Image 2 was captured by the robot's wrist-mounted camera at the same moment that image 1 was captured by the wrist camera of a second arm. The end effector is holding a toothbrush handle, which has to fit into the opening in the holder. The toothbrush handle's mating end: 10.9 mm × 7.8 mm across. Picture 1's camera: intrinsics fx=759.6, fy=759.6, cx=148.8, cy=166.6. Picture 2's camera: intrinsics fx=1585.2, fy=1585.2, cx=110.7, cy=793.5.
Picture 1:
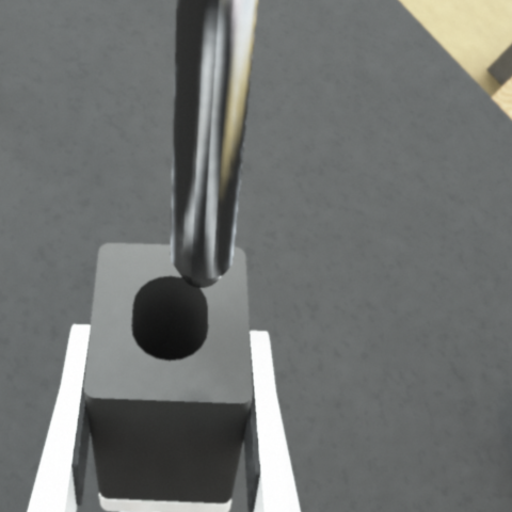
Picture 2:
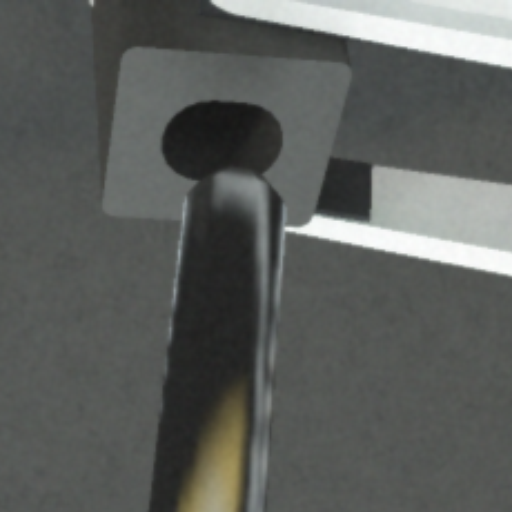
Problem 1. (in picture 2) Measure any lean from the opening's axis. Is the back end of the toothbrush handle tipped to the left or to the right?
left

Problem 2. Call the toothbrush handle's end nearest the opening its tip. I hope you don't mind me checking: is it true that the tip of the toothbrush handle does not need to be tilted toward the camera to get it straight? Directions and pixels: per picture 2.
No

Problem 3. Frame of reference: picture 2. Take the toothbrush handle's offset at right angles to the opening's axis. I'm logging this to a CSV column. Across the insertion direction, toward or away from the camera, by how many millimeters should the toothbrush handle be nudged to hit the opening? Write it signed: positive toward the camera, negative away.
-3.6

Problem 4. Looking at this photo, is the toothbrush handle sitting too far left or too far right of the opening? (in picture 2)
It's sitting too far right.

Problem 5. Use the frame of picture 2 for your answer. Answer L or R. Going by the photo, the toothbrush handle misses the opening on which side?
R

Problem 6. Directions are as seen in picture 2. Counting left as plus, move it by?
1.1 mm
